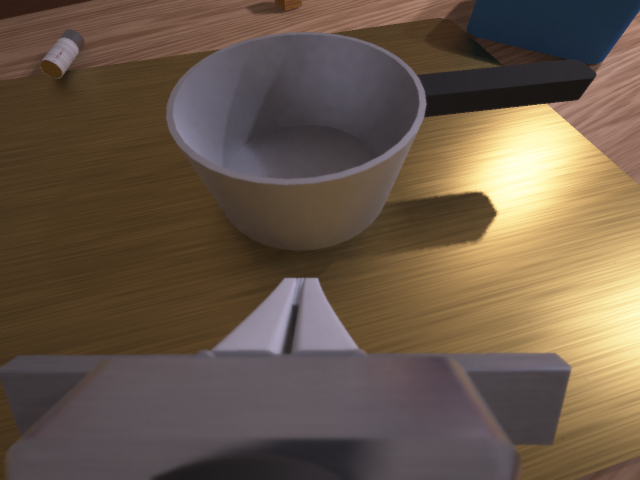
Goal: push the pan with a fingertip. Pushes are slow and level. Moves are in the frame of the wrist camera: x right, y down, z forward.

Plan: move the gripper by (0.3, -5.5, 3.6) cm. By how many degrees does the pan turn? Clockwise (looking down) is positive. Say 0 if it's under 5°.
0
